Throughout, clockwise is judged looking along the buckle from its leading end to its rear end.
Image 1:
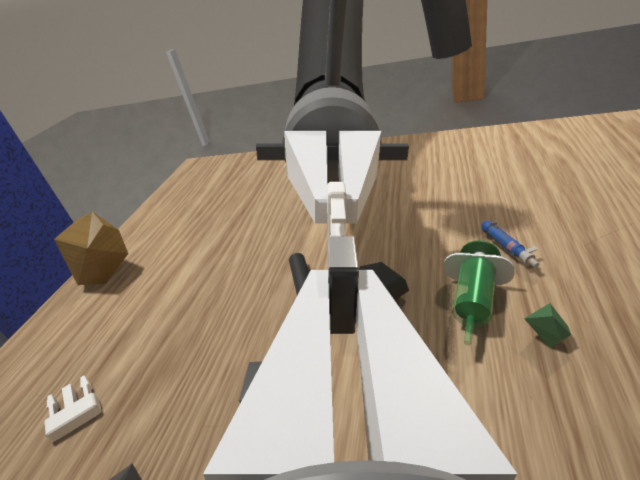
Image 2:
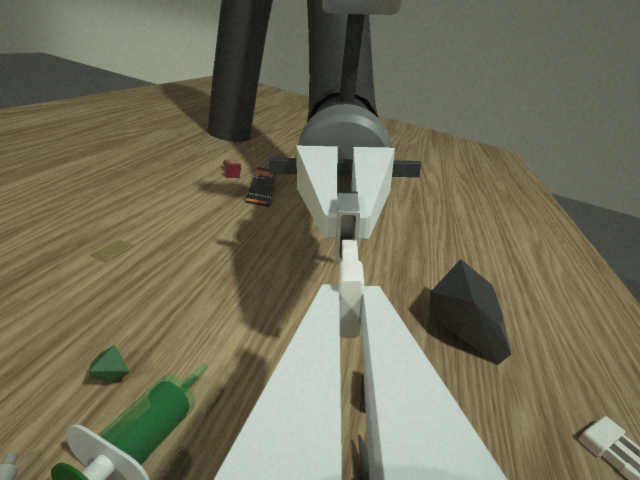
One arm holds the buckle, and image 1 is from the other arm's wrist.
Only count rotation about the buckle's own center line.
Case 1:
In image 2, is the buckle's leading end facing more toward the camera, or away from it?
away
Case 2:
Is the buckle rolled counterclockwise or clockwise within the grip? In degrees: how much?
0°
